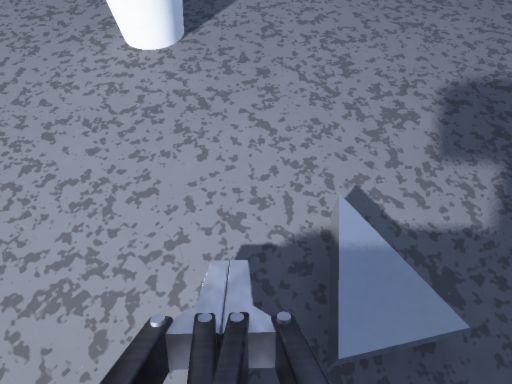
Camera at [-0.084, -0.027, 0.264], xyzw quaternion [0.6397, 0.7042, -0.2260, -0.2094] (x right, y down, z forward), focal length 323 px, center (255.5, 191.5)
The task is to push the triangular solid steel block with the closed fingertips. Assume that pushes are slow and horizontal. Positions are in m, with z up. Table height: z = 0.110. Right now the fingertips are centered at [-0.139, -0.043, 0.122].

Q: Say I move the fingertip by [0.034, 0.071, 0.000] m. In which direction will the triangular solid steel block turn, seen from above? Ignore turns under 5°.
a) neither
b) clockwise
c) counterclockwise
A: c
